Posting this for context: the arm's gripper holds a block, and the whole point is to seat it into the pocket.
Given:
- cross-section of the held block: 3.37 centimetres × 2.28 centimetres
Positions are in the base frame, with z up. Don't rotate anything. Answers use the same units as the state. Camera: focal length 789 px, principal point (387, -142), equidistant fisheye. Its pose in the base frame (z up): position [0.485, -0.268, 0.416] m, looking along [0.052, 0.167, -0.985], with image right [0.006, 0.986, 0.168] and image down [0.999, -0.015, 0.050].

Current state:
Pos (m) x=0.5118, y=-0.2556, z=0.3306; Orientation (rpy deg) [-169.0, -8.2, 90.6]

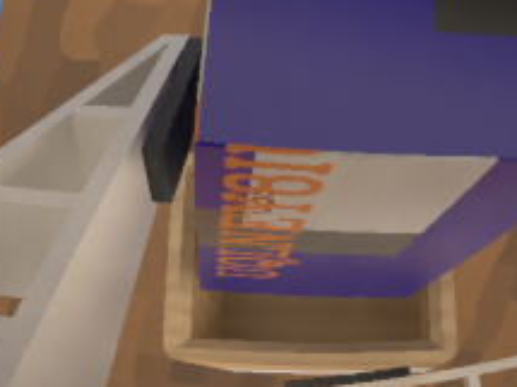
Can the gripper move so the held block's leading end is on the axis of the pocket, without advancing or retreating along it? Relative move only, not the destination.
x=0.0027, y=-0.0003, z=0.0024
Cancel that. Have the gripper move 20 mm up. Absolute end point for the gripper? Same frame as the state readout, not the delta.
x=0.5118, y=-0.2556, z=0.3506
